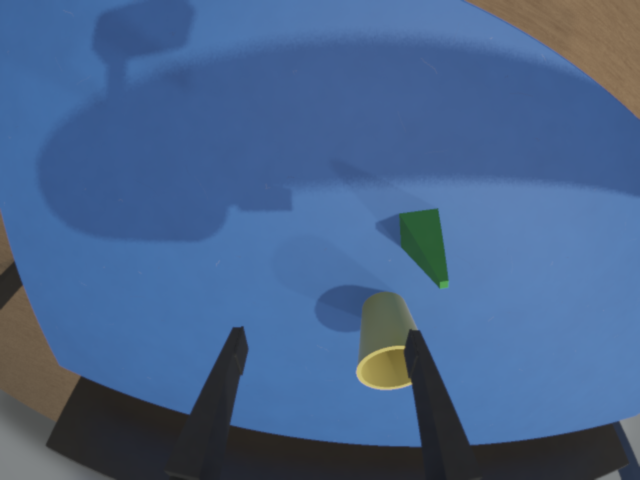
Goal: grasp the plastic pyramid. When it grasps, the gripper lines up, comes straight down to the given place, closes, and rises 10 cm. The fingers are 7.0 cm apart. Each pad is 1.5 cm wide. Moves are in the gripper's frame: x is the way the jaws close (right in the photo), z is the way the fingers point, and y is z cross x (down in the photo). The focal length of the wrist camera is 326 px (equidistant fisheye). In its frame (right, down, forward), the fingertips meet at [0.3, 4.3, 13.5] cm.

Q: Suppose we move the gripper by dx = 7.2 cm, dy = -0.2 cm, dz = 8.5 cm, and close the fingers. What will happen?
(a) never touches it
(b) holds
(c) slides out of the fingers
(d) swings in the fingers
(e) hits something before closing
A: a
